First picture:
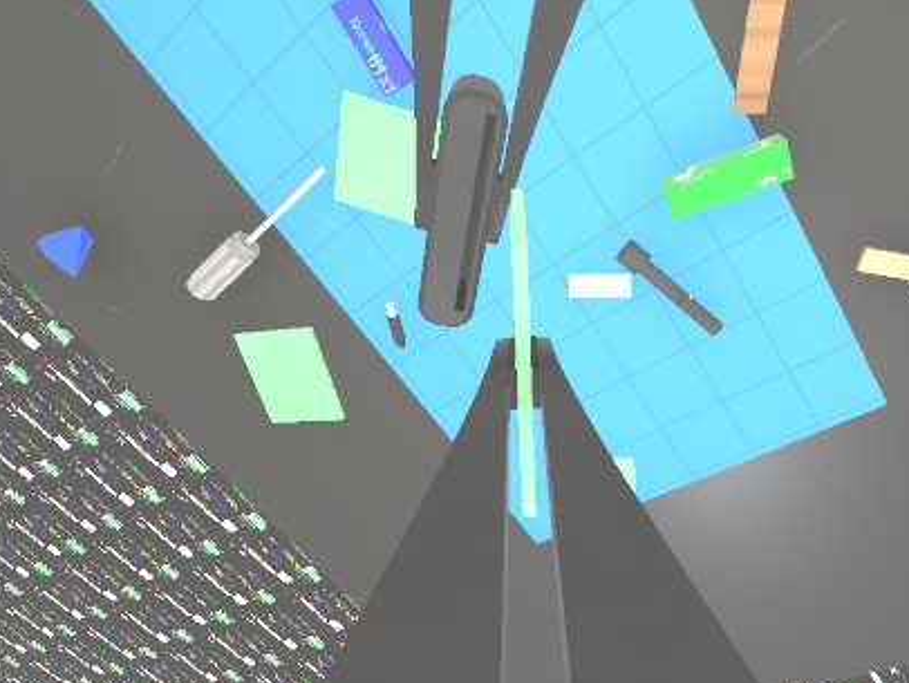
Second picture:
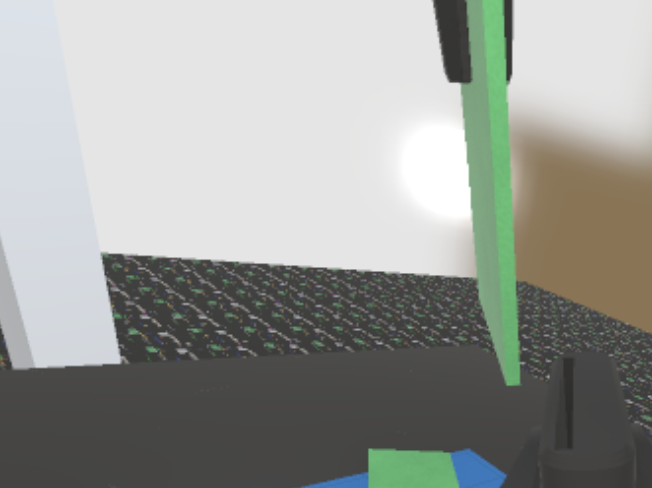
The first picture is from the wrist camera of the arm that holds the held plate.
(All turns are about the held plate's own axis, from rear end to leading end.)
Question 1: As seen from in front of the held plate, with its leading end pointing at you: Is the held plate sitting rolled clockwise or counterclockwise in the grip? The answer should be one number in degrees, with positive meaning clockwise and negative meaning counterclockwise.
0

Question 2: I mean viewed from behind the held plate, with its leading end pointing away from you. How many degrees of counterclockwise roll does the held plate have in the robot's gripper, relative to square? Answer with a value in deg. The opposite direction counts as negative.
0

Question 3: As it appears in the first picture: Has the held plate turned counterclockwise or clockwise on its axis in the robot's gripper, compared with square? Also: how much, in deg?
0°
